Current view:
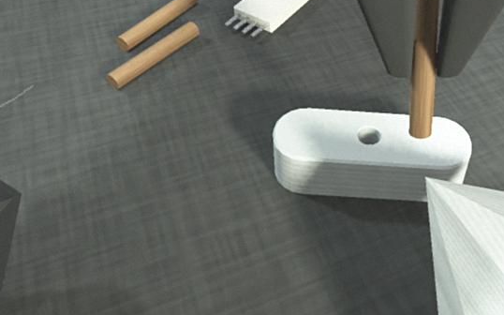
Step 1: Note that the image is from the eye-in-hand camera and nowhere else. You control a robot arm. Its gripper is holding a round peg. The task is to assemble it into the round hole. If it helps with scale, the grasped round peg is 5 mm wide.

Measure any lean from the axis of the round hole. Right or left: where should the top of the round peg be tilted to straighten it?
right

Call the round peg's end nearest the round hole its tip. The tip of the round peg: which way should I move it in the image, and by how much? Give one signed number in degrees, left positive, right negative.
6°

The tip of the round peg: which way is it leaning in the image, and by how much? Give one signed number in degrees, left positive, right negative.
-6°

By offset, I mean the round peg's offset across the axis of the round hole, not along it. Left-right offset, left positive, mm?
-12 mm

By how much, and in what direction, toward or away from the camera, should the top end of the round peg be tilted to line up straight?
14° toward the camera

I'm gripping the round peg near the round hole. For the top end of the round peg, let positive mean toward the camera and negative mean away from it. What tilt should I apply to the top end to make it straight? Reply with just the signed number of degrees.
14

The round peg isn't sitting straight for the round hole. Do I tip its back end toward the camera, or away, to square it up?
Toward

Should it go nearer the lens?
No

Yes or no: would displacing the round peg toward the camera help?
No

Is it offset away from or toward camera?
Toward
